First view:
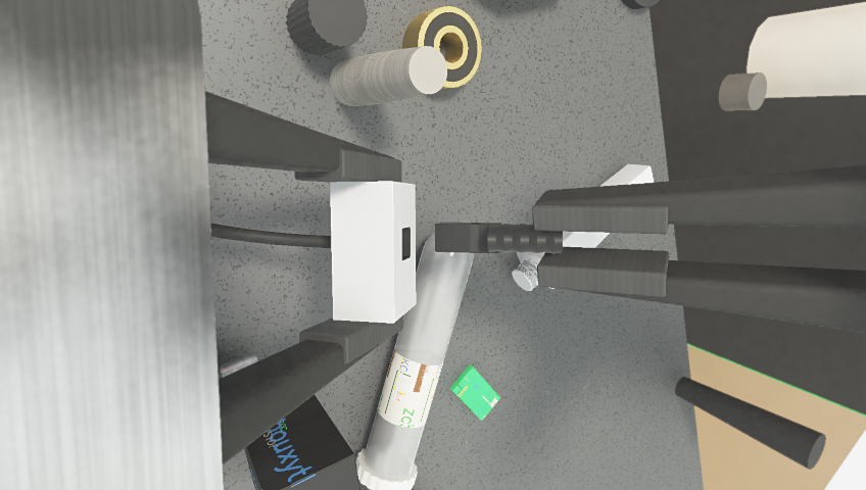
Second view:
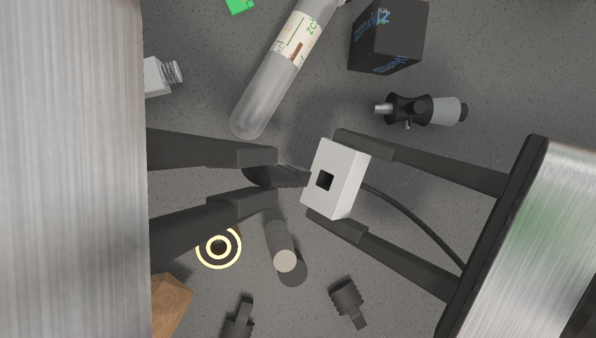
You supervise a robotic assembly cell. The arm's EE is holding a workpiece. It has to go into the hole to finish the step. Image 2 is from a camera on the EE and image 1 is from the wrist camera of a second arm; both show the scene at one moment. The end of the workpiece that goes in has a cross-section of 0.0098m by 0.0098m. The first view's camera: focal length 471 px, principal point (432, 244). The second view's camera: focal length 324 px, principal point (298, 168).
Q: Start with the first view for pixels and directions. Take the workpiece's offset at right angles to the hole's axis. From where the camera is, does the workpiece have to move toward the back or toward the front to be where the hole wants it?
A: front
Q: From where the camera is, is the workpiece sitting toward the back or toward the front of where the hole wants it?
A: back
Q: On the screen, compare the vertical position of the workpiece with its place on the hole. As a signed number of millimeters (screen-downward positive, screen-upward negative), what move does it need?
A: +2 mm
